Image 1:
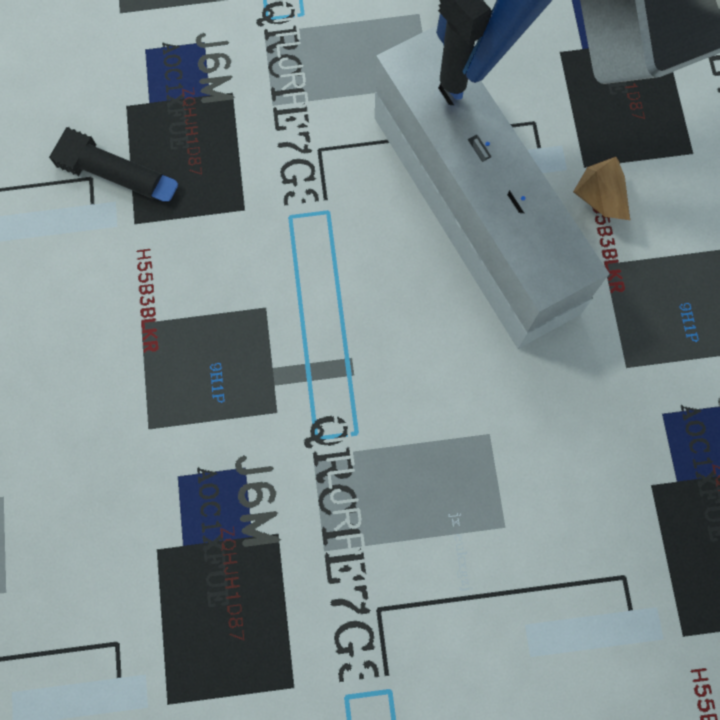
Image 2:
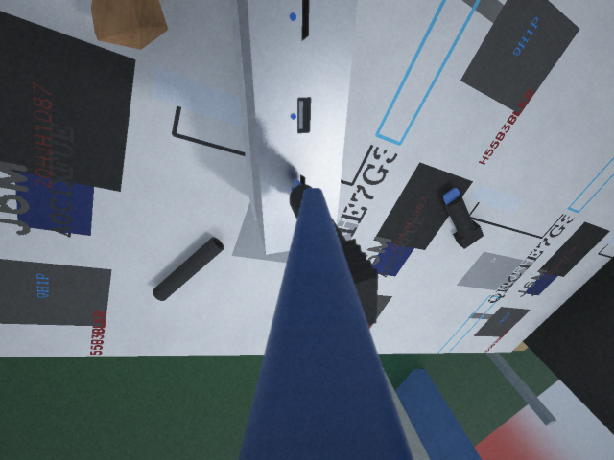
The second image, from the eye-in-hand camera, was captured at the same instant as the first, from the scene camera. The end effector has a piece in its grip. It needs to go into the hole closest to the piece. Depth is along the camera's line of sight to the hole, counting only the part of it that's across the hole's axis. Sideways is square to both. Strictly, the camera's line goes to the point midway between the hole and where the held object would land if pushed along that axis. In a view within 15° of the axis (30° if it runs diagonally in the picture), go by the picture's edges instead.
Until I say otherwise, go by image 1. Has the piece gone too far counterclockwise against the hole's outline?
Yes
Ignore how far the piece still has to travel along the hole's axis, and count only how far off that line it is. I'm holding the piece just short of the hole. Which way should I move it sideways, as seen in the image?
Left.
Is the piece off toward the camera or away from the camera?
away from the camera
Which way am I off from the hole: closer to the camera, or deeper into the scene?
Deeper into the scene.
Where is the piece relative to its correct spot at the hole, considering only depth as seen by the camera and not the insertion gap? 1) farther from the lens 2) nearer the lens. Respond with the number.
1
